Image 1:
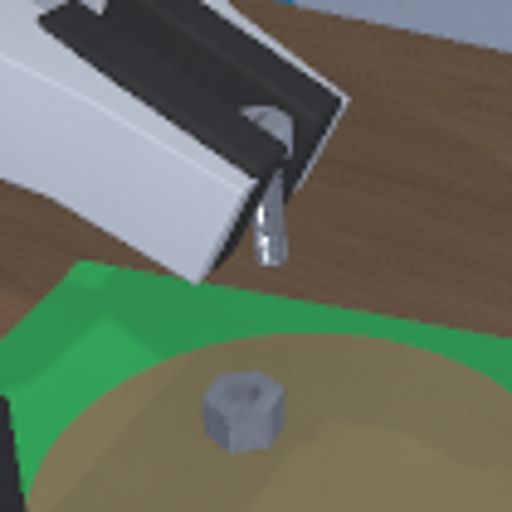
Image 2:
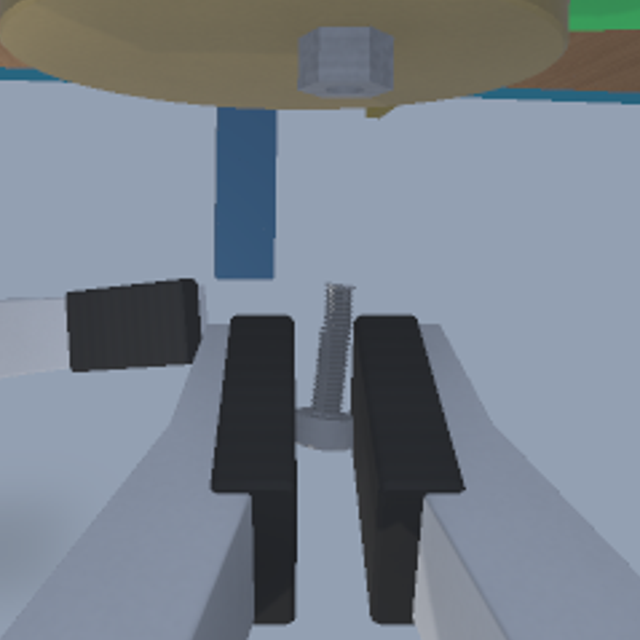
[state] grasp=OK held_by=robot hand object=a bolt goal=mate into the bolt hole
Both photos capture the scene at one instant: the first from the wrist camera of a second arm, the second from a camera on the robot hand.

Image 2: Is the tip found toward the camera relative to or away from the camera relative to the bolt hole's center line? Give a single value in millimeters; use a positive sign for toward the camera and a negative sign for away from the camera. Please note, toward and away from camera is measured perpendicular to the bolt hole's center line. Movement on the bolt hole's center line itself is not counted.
-4.8

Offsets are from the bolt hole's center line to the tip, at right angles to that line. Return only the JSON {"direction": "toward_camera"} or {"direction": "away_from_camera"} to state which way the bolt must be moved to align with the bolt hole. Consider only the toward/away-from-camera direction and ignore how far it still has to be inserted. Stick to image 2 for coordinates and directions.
{"direction": "toward_camera"}
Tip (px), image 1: (272, 257)
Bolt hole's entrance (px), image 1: (243, 393)
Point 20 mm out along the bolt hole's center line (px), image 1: (237, 268)
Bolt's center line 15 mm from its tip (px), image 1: (261, 154)
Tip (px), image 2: (341, 284)
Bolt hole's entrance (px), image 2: (345, 90)
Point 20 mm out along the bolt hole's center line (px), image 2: (342, 262)
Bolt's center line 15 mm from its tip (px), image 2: (326, 407)
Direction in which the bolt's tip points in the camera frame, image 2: [0.12, -0.99, 0.03]
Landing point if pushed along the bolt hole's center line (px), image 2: (344, 98)
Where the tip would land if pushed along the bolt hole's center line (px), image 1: (276, 401)
